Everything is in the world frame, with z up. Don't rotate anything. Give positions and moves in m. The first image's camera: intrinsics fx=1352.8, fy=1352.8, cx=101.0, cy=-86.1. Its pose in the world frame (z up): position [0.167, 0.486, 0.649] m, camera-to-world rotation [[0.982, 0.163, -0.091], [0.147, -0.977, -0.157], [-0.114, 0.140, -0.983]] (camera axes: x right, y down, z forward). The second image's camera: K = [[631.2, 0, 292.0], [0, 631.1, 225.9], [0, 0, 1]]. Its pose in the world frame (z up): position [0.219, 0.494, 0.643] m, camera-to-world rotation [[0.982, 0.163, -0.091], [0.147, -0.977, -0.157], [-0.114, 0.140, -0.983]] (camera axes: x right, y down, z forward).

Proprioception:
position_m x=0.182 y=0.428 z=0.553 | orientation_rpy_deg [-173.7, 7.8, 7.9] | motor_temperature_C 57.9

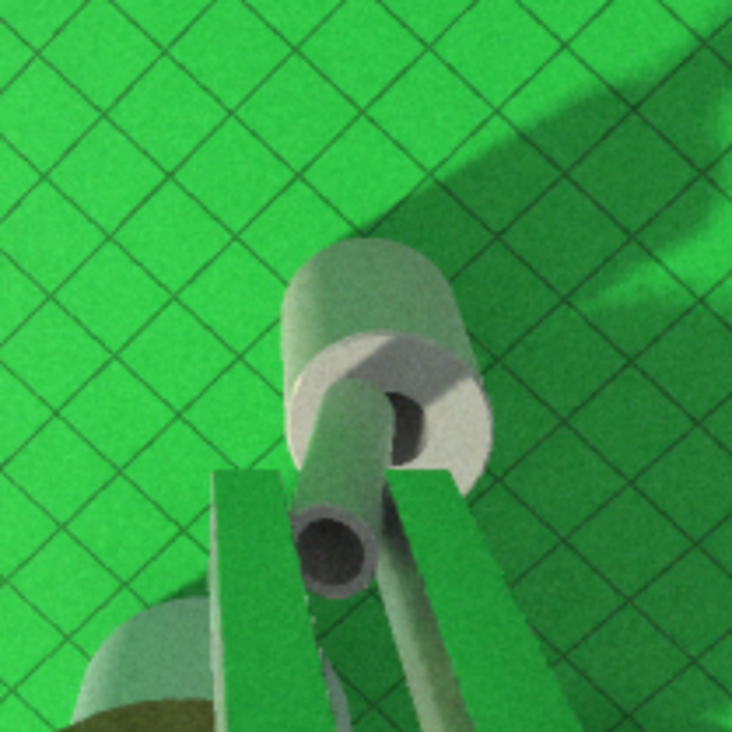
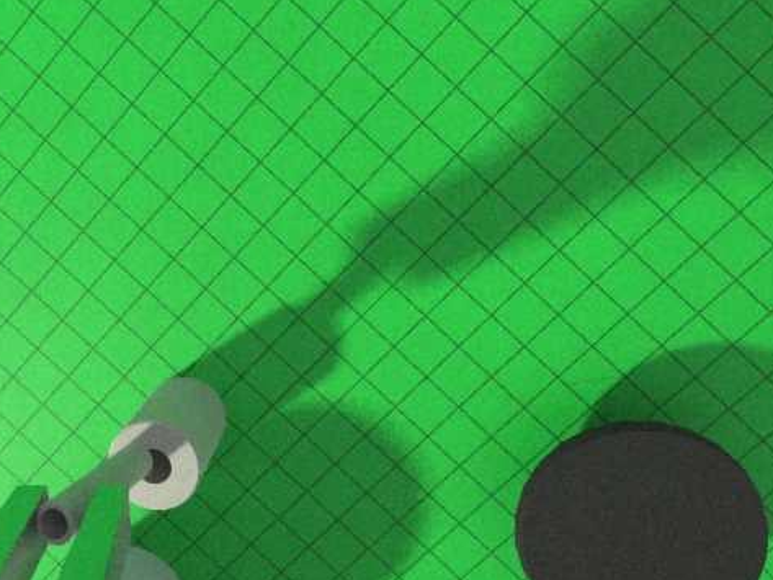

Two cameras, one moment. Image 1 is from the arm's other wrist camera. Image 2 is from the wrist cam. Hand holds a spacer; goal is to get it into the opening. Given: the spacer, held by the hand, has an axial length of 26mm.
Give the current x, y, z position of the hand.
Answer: x=0.182 y=0.428 z=0.553

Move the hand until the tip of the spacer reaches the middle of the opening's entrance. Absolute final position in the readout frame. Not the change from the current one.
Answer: x=0.185 y=0.427 z=0.552

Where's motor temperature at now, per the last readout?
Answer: 57.9 C
